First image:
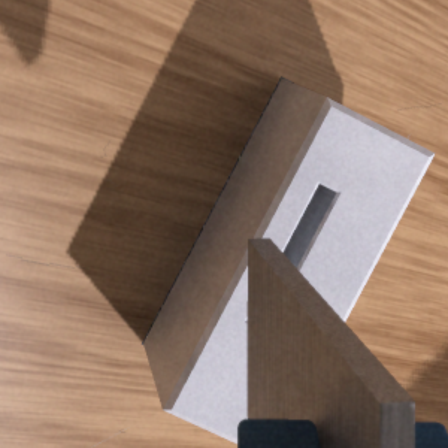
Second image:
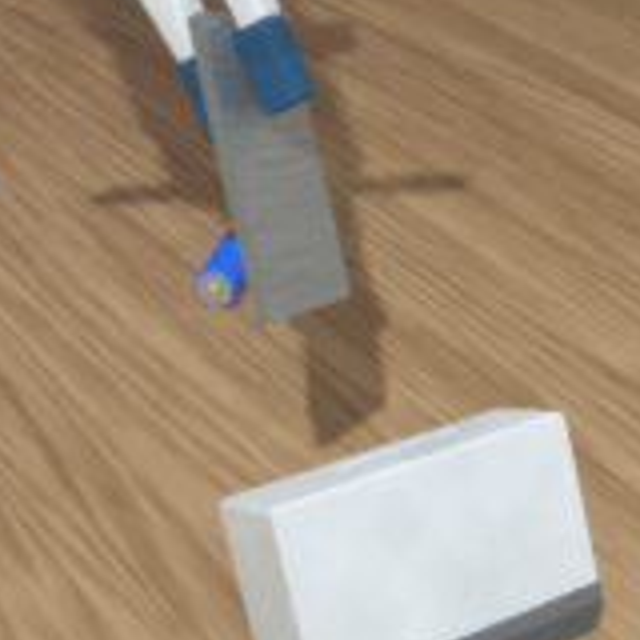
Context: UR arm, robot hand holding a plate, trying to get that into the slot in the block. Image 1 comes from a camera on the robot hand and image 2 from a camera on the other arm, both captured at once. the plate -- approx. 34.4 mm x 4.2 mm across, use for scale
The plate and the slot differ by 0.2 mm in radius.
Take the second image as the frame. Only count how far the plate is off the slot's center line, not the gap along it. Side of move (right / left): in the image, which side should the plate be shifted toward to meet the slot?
Right

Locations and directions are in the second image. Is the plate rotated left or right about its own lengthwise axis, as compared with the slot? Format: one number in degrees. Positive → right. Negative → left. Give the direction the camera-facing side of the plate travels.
+28

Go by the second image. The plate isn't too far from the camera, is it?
Yes, it is.

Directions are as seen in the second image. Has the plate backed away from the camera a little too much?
Yes

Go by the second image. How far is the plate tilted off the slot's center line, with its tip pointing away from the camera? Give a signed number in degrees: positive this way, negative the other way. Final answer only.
0
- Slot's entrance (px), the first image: [292, 257]
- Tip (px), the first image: [258, 327]
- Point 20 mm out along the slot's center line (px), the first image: [317, 283]
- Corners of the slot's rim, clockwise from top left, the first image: [320, 184], [337, 193], [265, 329], [248, 320]
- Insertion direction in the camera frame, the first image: [-0.10, -0.11, 0.99]
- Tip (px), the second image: [305, 310]
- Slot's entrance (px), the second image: [400, 447]
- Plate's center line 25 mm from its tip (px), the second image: [282, 209]
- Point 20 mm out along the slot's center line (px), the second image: [381, 366]
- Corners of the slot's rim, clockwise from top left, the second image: [333, 467], [455, 427], [465, 428], [342, 469]
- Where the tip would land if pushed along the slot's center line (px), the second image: [340, 456]
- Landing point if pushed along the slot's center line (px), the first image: [222, 271]

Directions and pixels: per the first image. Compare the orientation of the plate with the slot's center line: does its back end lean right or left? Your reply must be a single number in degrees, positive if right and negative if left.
0
